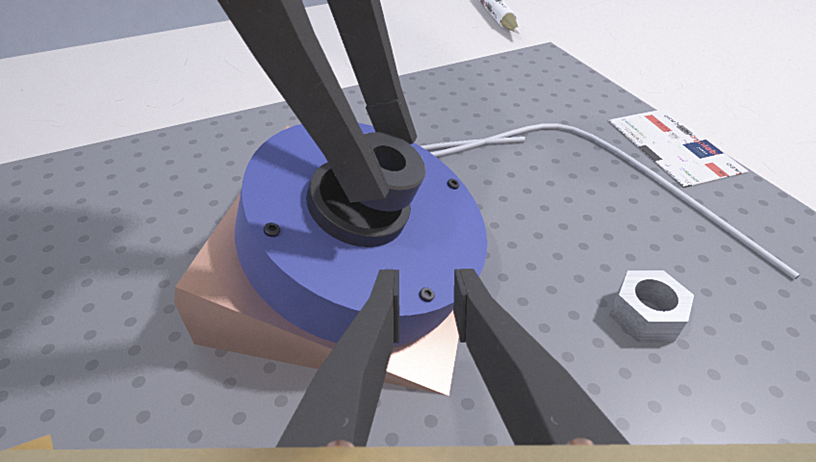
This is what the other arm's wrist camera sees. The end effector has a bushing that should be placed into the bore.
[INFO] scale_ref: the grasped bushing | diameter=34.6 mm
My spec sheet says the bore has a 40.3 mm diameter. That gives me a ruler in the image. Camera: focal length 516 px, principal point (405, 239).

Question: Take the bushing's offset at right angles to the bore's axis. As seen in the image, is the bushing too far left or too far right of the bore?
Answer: Too far right
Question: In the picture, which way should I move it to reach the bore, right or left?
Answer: left
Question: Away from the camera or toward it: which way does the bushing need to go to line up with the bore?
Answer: away
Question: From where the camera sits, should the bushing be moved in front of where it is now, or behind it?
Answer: behind
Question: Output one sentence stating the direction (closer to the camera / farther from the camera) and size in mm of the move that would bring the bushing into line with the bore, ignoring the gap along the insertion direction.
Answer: Move it 1.3 mm farther from the camera.
